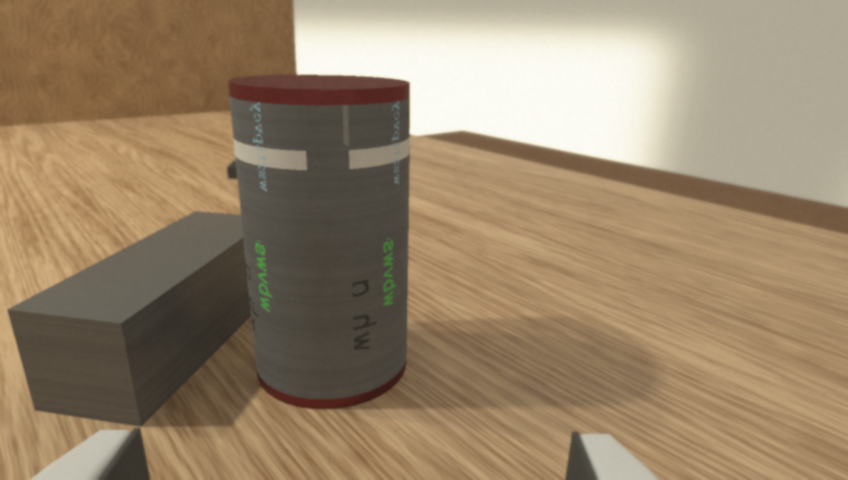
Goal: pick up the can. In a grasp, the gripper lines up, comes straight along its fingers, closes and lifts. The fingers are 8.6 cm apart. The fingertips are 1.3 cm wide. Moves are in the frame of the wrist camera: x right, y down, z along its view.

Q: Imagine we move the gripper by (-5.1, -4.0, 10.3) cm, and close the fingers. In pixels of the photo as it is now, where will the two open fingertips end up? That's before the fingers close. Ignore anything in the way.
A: (150, 248) and (370, 251)

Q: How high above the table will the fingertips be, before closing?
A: 5.8 cm

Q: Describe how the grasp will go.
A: A finger hits the can on the way in.

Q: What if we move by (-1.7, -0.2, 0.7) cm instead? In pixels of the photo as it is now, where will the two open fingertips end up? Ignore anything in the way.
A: (85, 431) and (483, 434)

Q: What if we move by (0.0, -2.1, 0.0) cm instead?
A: (146, 348) and (567, 353)

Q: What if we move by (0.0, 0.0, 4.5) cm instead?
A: (226, 392) and (526, 395)
